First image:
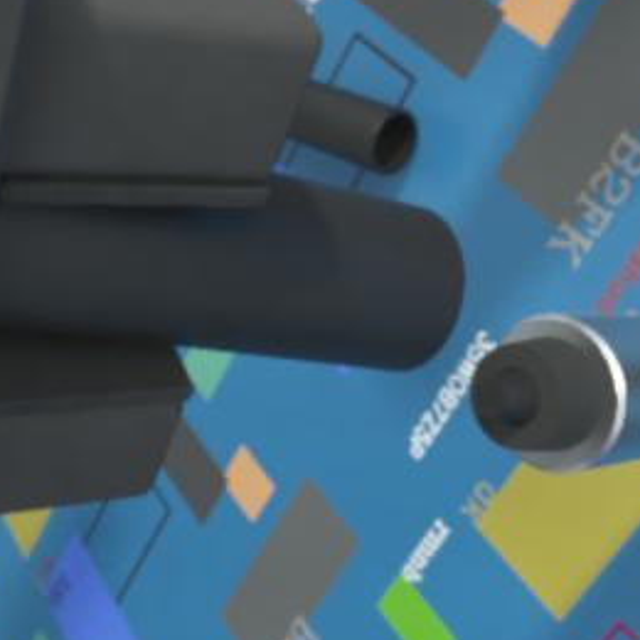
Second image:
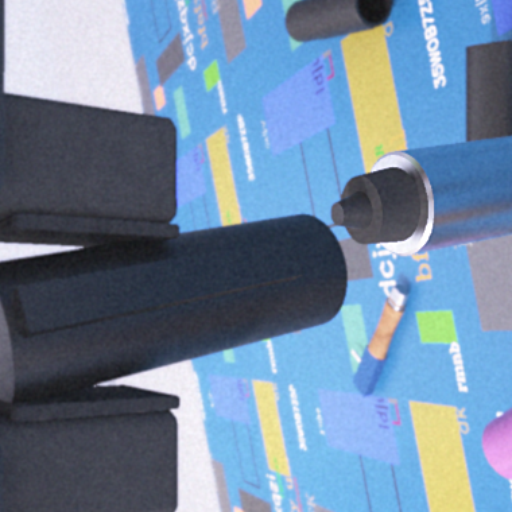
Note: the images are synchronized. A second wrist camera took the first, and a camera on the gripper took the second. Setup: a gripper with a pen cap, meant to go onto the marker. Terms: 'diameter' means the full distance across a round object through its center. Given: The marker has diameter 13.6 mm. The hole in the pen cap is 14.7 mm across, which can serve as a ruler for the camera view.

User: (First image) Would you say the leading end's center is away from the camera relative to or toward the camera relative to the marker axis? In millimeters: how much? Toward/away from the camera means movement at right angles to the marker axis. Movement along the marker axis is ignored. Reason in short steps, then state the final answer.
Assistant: The first image: leading end at [404, 288], marker at [489, 399]
The second image: leading end at [308, 269], marker at [337, 214]
Let g be the gap along the axis, d the offset away from the first image's camera, and s the offset downward in the first image
s ≈ -12.2 mm
In the first image it looks 7.2 mm out along the axis: 0.57 g + 0.82 d + 0.07 s = 7.2
In the second image it looks 5.5 mm out along the axis: 0.83 g - 0.38 d + 0.4 s = 5.5
Solving: g = 12.9 mm, d = 0.9 mm
=> away, 0.9 mm

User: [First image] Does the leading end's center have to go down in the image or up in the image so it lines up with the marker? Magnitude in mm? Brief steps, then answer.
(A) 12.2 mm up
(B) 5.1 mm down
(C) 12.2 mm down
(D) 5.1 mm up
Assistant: Leading end at [404, 288], marker at [489, 399]
Gap along the axis ≈ 12.9 mm
Pushed straight on, it lands at [475, 290]
Its miss has a component of 109.6 px up in the image
Scale that way ≈ 8.97 px/mm
Offset = 109.6 / 8.97 = 12.2 mm
=> C

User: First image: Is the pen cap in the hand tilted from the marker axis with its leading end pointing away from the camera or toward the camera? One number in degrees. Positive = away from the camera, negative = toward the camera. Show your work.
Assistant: Leading end at [404, 288]
30 mm back along its center line: [161, 244]
If it were straight, that would be at [184, 282]
The difference has a component of 26.3 px away from the camera
At about 7.26 px/mm, that's 26.3 / 7.26 = 3.6 mm
Its rear end leans asin(3.6 / 30) = 7° that way, so its leading end points toward the camera
=> -7

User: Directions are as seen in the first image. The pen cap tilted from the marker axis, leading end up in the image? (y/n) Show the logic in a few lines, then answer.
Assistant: Leading end at [404, 288]
30 mm back along its center line: [161, 244]
If it were straight, that would be at [184, 282]
The difference has a component of 41.6 px up in the image
At about 11.37 px/mm, that's 41.6 / 11.37 = 3.7 mm
Its rear end leans asin(3.7 / 30) = 7° that way, so its leading end points down in the image
=> no
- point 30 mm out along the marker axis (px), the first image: [302, 417]
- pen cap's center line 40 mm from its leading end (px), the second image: [68, 320]
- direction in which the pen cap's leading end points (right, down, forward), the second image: [0.85, -0.18, 0.50]
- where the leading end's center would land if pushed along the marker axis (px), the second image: [376, 256]
